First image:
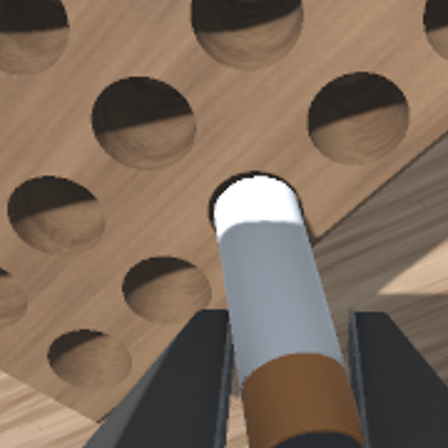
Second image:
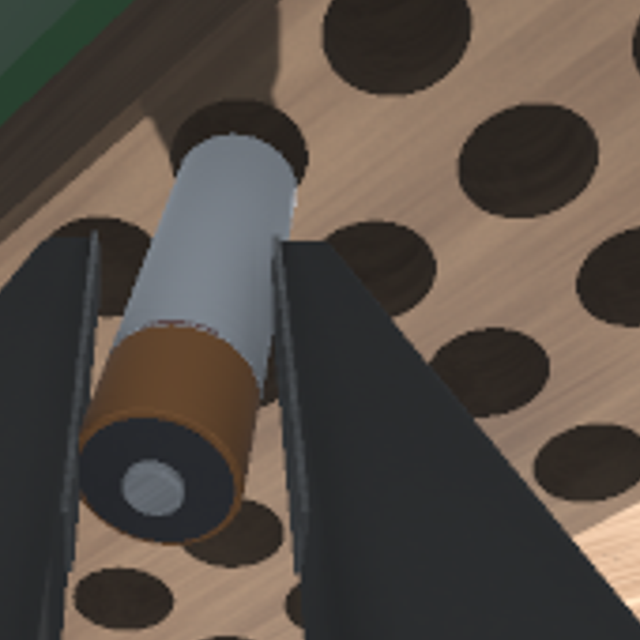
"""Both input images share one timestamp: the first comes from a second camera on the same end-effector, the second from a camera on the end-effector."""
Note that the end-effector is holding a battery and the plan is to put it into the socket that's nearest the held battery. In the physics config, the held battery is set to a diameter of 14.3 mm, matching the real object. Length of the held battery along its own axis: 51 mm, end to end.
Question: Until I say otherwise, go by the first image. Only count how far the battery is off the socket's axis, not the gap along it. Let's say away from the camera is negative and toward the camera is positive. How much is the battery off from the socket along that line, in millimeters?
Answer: +2.3 mm
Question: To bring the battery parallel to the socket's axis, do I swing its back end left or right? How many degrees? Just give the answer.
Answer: left, 8.0 degrees
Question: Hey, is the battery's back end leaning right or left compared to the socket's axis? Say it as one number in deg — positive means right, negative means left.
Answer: 8.0
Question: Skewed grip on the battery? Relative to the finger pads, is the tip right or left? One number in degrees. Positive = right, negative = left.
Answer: -9.9
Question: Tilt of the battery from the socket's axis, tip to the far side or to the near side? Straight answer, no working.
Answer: near side
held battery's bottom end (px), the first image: x=256, y=210
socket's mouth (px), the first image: x=255, y=212
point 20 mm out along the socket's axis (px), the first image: x=254, y=283
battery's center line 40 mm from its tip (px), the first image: x=297, y=398
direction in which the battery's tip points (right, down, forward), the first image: [-0.17, -0.66, 0.73]
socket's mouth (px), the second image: x=238, y=158
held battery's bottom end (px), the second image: x=236, y=186
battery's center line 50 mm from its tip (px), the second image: x=154, y=482
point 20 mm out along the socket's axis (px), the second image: x=239, y=263
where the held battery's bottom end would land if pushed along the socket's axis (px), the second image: x=236, y=174
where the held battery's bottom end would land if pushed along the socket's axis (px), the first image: x=256, y=201
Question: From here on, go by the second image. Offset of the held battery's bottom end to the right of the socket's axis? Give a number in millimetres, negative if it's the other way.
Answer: -0.3
